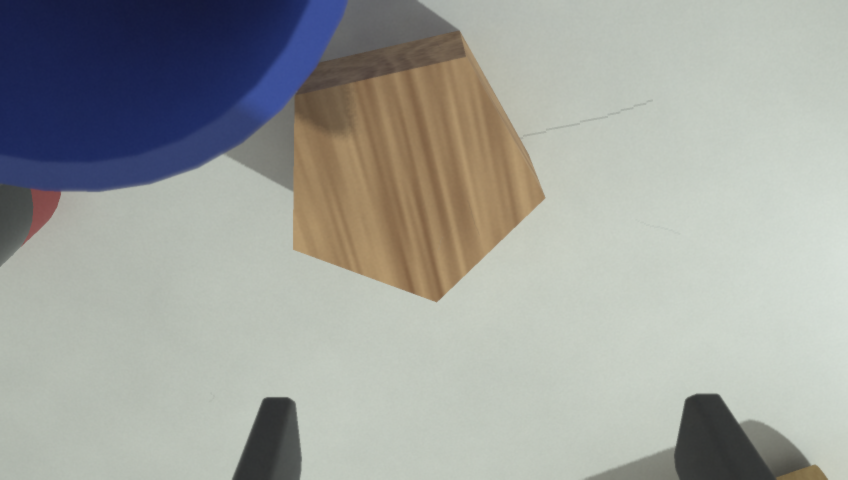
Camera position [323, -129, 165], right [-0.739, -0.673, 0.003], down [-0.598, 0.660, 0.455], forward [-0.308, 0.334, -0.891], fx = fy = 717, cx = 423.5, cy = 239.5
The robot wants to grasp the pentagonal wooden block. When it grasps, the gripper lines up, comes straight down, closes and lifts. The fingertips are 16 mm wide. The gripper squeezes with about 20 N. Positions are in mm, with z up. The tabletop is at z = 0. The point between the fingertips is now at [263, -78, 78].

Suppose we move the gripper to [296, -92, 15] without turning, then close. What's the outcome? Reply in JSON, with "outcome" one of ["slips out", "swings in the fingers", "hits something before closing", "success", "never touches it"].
{"outcome": "success"}

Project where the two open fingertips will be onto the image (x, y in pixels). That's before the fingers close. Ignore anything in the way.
[260, 116] and [539, 114]

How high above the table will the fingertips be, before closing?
15 mm
